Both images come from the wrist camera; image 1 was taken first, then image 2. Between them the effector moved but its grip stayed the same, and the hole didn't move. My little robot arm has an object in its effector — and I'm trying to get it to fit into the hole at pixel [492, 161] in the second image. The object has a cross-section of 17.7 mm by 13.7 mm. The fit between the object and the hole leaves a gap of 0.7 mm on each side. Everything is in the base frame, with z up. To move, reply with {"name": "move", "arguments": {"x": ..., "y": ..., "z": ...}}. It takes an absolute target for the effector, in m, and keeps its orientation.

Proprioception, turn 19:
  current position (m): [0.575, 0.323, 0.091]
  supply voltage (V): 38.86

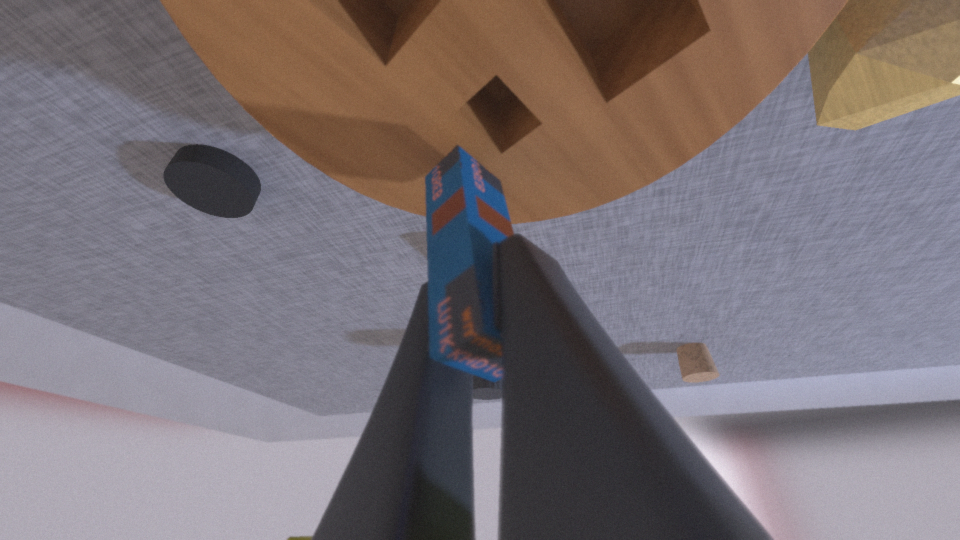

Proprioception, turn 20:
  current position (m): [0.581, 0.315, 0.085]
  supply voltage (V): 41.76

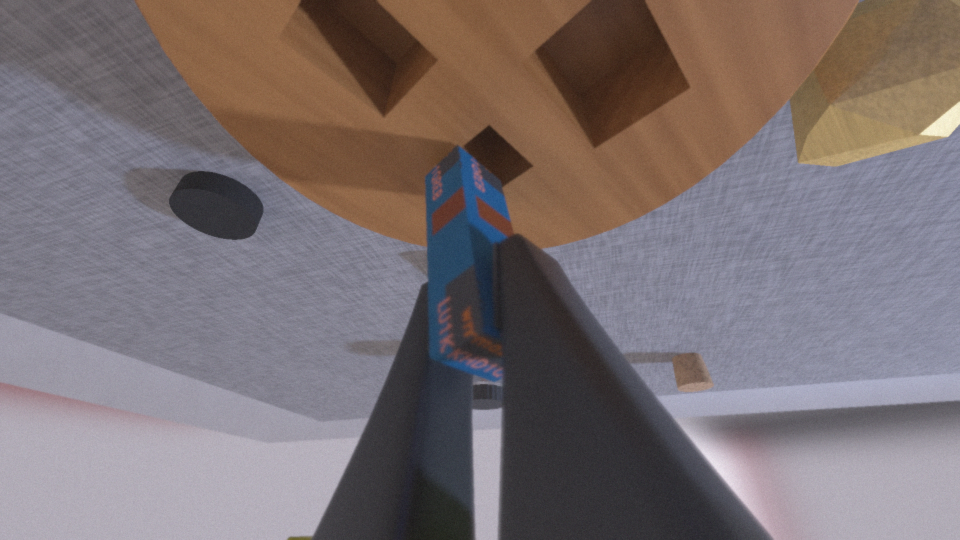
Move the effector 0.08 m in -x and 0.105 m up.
{"name": "move", "arguments": {"x": 0.501, "y": 0.315, "z": 0.190}}

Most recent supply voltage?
41.76 V

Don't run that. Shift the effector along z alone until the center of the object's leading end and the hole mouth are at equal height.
{"name": "move", "arguments": {"x": 0.581, "y": 0.315, "z": 0.084}}

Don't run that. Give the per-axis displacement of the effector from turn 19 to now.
[0.006, -0.008, -0.006]
